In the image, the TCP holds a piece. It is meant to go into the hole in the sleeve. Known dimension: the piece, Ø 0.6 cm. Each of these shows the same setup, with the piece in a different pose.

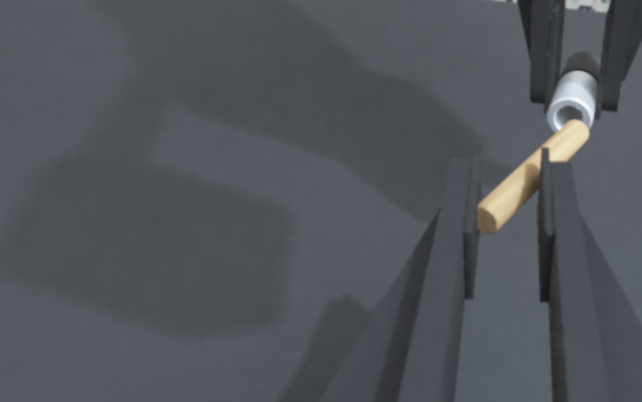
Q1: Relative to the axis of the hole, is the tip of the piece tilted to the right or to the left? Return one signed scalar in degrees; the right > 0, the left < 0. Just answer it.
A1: 18

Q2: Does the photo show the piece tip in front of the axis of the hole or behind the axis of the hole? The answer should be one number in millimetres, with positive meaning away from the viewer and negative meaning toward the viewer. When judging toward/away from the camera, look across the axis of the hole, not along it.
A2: -2.5
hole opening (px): (569, 119)
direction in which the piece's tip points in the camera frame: [0.55, -0.49, 0.67]

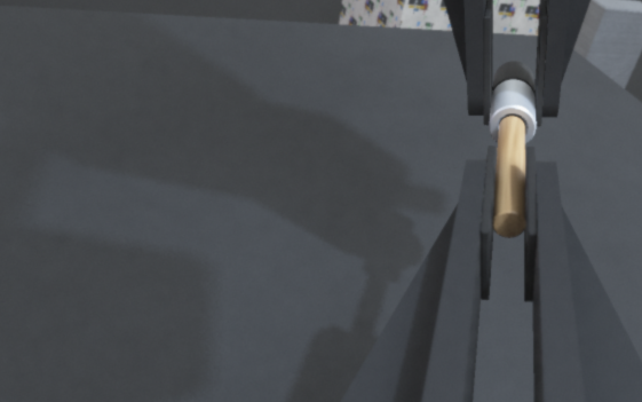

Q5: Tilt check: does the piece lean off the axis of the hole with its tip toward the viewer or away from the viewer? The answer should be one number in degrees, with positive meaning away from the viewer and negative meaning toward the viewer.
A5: 0

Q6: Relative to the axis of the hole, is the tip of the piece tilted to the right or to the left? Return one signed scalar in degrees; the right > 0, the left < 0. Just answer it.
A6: 0

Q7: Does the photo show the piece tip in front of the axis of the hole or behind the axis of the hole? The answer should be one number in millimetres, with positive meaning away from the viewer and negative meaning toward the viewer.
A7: -0.2
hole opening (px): (512, 128)
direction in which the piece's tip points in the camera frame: [0.07, -0.55, 0.83]

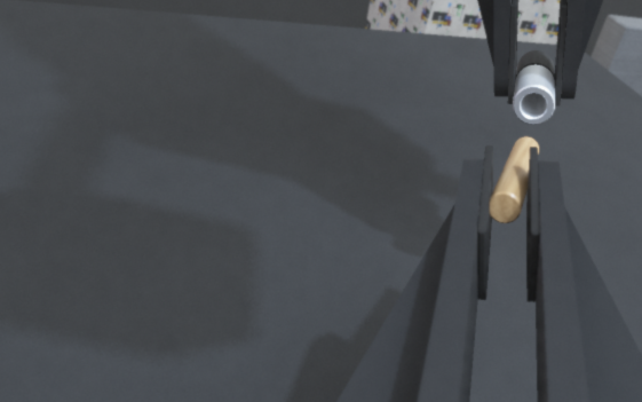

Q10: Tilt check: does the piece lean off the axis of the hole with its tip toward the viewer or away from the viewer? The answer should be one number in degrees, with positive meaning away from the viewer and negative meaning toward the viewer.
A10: 11

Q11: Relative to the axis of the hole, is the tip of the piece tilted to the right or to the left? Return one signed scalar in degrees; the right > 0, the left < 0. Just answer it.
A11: 5

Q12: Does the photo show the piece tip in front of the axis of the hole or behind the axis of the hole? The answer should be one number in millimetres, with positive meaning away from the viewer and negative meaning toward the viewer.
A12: 3.2
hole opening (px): (533, 105)
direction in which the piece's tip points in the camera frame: [0.19, -0.35, 0.92]

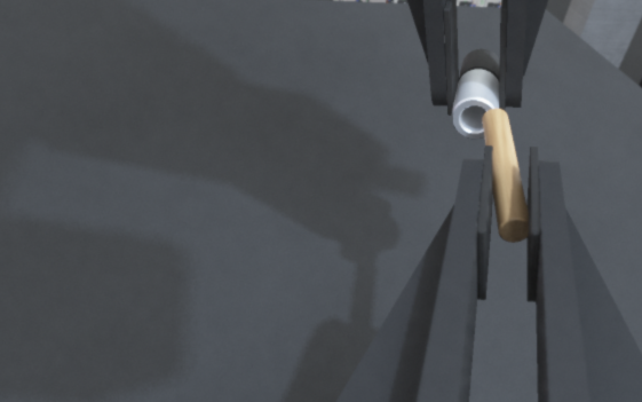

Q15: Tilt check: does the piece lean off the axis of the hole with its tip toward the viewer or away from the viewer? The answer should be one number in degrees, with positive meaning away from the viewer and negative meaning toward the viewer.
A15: -2

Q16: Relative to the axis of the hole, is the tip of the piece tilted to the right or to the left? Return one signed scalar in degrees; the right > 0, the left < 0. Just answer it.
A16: -8

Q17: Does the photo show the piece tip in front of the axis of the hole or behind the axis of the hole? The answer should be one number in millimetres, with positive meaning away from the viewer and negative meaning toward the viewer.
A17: -1.6
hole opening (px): (474, 119)
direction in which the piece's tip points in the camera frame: [-0.06, -0.62, 0.78]

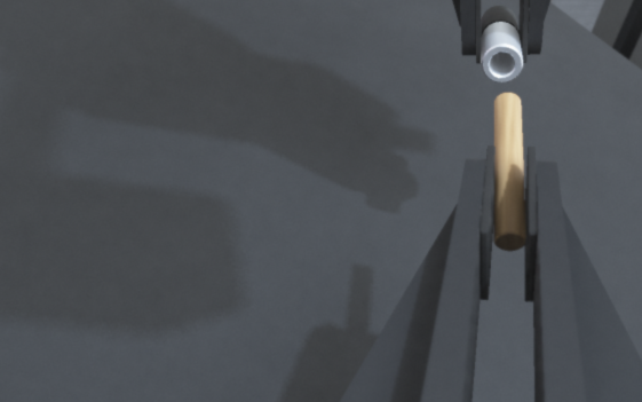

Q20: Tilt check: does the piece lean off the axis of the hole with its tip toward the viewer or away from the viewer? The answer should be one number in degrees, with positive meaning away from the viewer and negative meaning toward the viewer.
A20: -12

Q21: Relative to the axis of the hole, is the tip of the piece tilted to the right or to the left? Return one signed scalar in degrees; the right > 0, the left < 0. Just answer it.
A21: 3

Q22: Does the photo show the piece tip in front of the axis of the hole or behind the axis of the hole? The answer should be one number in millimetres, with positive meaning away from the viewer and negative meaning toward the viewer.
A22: -3.7
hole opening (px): (502, 64)
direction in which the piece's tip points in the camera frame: [0.03, -0.76, 0.65]

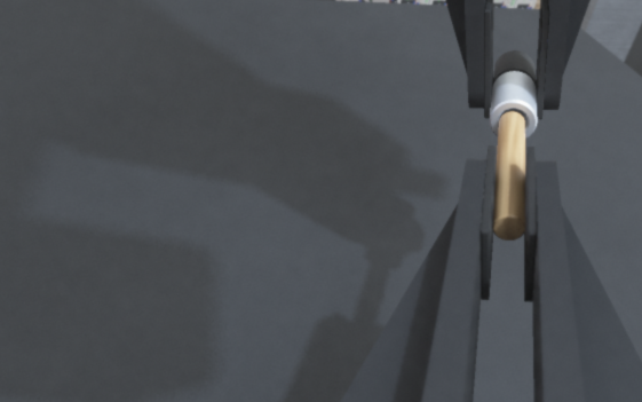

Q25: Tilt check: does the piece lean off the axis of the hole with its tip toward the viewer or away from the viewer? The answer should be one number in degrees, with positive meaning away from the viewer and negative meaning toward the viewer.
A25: 0

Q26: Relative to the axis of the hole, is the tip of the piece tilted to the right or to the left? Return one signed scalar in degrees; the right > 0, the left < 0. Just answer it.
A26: 0

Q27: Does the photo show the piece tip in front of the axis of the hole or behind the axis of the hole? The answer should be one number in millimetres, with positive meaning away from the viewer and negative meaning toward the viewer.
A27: 0.0
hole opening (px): (513, 122)
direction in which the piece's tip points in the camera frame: [0.07, -0.59, 0.80]

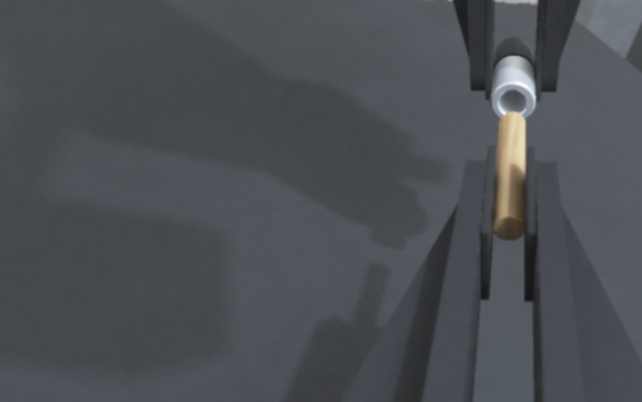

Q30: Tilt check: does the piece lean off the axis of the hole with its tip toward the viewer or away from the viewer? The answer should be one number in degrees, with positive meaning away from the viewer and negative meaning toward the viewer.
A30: 0

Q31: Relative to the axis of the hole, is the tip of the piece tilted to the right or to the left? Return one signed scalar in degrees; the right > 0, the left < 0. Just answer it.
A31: 0

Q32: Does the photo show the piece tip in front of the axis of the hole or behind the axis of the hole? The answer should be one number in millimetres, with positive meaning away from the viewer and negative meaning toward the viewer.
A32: 0.0
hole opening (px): (512, 103)
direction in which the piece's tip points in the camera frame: [0.07, -0.59, 0.80]

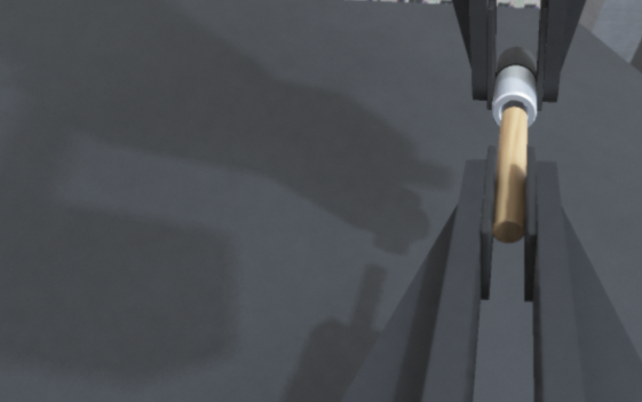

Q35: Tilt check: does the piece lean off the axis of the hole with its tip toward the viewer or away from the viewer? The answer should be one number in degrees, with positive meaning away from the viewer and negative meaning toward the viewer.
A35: -3

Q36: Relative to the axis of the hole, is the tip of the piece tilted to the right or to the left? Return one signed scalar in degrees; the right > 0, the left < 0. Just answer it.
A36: 0

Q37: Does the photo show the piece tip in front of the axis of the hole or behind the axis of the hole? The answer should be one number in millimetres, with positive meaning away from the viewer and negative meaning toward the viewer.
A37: -4.0
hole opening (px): (514, 113)
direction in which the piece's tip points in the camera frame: [0.09, -0.63, 0.77]
